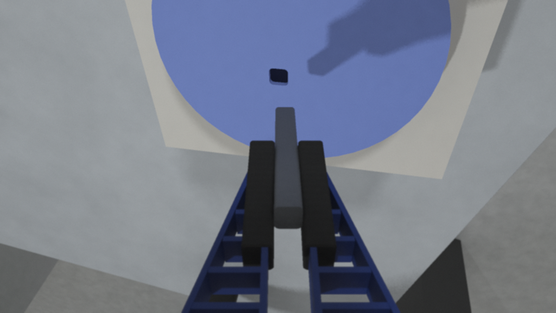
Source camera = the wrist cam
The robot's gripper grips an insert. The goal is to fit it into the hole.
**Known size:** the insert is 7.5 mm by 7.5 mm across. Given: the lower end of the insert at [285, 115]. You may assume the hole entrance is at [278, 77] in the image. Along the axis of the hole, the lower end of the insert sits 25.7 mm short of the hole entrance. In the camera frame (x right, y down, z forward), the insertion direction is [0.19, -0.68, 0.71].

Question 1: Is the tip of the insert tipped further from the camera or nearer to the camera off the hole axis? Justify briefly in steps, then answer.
Tip at [285, 115]
50 mm back along its center line: [287, 192]
If it were straight, that would be at [256, 216]
The difference has a component of 27.1 px nearer to the camera
At about 2.13 px/mm, that's 27.1 / 2.13 = 12.7 mm
Its back end leans asin(12.7 / 50) = 15° that way, so its tip points further from the camera
Answer: further
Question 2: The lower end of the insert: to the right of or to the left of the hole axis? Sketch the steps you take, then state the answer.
Tip at [285, 115], hole at [278, 77]
Gap along the axis ≈ 25.7 mm
Pushed straight in, it lands at [295, 79]
Its miss has a component of 16.7 px to the right
Scale that way ≈ 2.31 px/mm
Offset = 16.7 / 2.31 = 7.2 mm
Answer: right
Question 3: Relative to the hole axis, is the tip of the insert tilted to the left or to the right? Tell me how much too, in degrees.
left, 7 degrees
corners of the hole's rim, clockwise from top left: [268, 67], [288, 69], [288, 86], [269, 84]
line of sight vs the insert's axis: 26 degrees
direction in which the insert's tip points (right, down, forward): [0.00, -0.52, 0.85]
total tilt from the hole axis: 16 degrees
